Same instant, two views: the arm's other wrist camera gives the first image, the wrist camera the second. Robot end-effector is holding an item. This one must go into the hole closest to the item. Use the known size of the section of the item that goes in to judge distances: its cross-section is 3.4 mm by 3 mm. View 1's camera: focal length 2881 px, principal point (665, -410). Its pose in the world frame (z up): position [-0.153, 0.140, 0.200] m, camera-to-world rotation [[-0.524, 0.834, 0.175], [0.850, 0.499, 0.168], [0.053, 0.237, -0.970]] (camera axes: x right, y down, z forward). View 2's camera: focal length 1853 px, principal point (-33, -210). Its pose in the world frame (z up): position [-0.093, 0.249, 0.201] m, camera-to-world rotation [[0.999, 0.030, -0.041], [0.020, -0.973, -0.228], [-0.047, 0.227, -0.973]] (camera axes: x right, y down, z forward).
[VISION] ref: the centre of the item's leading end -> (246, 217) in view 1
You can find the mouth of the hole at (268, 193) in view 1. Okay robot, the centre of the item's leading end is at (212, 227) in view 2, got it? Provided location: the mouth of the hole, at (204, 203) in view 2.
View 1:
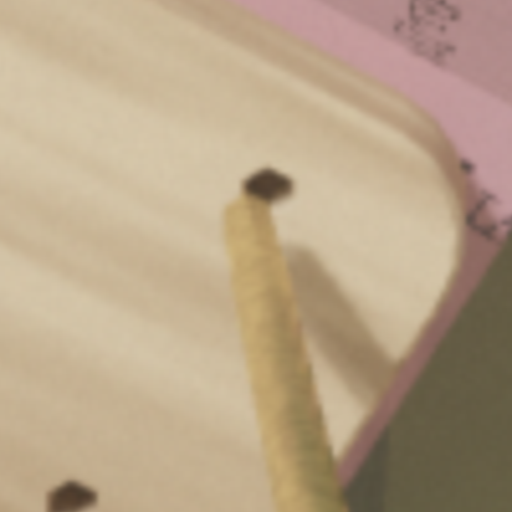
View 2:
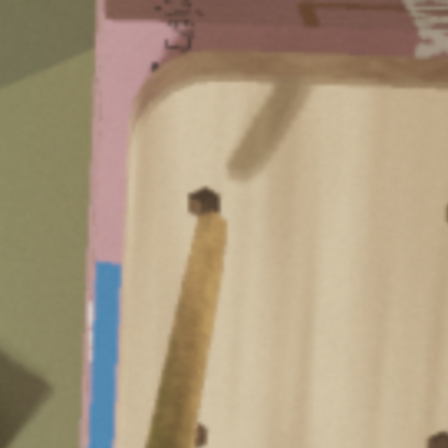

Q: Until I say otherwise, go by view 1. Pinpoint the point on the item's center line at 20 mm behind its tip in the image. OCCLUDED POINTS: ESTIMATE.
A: (275, 350)

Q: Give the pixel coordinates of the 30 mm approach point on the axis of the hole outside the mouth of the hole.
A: (222, 441)

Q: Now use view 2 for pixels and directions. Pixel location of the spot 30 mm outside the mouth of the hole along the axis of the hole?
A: (232, 363)

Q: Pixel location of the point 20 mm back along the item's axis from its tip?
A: (196, 307)

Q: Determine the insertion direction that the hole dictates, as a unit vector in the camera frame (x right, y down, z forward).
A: [0.05, -0.23, 0.97]

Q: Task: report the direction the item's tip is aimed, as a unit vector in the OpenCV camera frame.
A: [0.20, -0.12, 0.97]

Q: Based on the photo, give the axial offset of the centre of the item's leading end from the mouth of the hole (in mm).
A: 3.3

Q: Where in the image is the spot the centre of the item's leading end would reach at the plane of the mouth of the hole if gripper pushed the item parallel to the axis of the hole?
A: (209, 212)

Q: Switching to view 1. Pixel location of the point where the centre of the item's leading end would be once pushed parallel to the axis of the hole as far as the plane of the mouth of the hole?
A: (250, 194)

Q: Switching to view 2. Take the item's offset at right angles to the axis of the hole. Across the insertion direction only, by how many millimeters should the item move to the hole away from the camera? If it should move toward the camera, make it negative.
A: -1.0 mm

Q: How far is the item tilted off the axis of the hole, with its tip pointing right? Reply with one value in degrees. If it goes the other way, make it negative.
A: 7

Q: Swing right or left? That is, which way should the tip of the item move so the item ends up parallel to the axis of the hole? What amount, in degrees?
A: 7° left

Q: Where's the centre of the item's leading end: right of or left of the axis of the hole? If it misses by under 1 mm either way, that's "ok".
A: ok

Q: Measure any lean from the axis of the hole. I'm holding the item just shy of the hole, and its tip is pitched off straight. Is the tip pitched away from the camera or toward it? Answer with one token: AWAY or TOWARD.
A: AWAY

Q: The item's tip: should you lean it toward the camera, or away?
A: toward

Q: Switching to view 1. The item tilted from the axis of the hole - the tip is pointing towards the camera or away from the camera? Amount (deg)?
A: 6° away

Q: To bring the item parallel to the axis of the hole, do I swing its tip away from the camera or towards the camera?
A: towards

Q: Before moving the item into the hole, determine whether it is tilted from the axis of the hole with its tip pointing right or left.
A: left
